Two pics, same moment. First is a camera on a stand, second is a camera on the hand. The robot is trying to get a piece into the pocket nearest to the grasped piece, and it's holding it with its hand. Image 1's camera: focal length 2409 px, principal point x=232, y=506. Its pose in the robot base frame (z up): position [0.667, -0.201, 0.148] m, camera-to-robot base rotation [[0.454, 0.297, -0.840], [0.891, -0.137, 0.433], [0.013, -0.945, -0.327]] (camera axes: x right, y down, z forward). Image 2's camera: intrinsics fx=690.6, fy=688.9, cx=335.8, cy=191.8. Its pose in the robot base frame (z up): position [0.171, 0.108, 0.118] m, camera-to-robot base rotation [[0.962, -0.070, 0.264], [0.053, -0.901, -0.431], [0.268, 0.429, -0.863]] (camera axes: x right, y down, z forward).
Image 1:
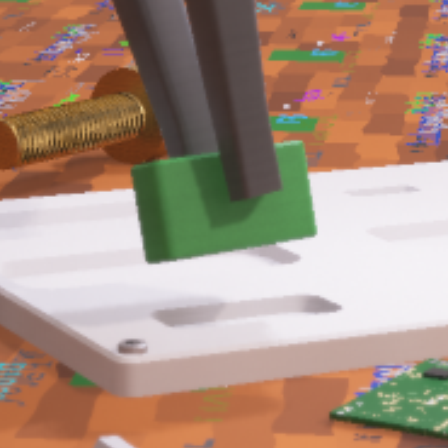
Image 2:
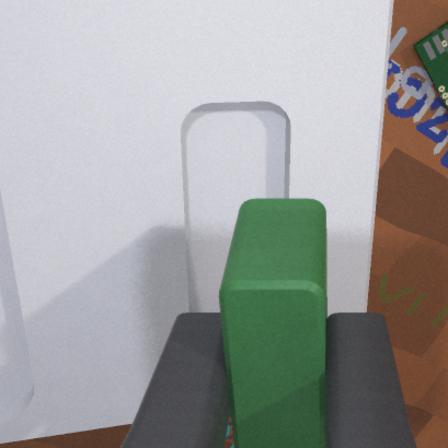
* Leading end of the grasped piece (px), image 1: x=232, y=250
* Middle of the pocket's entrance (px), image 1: x=246, y=311
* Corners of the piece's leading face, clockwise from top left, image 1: x=146, y=265, x=291, y=240, x=317, y=236, x=170, y=261
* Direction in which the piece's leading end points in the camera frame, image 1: [0.16, 0.98, 0.12]
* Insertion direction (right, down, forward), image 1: [-0.01, 0.95, 0.33]
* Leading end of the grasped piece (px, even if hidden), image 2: x=287, y=301
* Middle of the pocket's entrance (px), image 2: x=237, y=223
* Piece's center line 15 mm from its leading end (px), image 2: x=280, y=365
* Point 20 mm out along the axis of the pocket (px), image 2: x=256, y=283
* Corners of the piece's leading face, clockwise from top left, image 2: x=244, y=200, x=321, y=200, x=323, y=387, x=258, y=387
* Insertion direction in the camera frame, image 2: [-0.27, -0.43, 0.86]
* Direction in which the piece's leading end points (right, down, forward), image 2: [0.00, -0.48, 0.88]
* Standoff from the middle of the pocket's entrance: 16.1 mm
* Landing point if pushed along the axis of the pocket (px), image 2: x=269, y=252
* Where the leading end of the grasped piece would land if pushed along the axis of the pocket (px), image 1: x=231, y=319
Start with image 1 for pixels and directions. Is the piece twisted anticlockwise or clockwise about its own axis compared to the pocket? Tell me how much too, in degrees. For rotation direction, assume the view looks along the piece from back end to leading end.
3° anticlockwise
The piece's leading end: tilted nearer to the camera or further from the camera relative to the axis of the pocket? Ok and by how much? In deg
12° nearer
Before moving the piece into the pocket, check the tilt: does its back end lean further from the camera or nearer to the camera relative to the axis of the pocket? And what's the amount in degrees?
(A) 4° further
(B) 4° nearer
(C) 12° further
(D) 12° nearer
C
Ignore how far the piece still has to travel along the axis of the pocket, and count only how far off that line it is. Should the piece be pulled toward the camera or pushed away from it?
pushed
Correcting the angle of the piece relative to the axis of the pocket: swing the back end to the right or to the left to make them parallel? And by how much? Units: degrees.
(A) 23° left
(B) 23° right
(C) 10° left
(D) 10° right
D
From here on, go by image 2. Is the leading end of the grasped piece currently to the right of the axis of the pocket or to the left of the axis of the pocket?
Right
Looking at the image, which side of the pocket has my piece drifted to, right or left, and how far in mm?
Right, 3.6 mm
